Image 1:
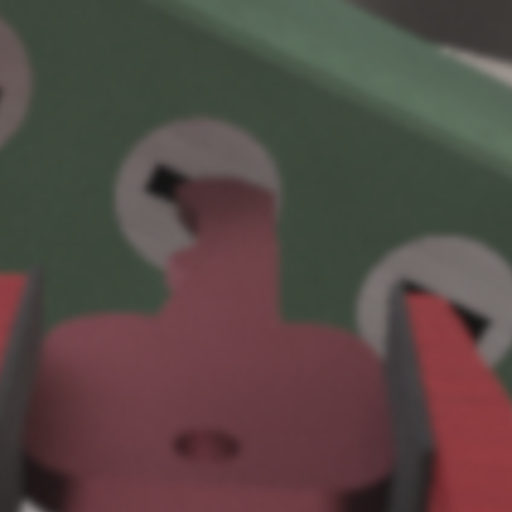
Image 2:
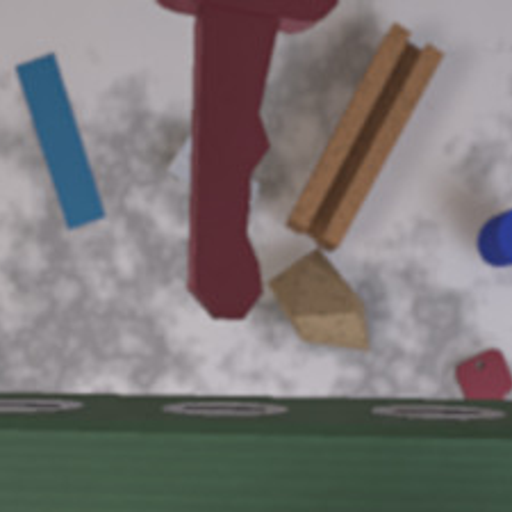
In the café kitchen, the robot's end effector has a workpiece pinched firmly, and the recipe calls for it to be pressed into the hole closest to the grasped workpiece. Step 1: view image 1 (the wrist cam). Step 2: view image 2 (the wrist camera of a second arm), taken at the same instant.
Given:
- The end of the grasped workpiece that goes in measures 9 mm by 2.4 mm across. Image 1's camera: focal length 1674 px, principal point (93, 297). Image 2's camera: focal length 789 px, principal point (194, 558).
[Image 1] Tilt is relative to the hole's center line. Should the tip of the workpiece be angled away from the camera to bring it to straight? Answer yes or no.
yes

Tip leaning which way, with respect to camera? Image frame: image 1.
Toward the camera.

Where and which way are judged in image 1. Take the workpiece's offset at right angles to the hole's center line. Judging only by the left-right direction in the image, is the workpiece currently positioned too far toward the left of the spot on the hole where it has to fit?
No

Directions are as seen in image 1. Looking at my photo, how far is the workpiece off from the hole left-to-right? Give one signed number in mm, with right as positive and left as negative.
+1.9 mm

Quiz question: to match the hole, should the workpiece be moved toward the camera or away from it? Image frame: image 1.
Away from it

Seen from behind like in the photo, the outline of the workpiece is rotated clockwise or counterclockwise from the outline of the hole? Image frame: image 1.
counterclockwise

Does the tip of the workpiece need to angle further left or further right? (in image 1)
Further left

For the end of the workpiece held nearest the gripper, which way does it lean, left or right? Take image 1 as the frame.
left

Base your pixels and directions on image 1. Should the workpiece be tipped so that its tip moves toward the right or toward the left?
Its tip should move toward the left.
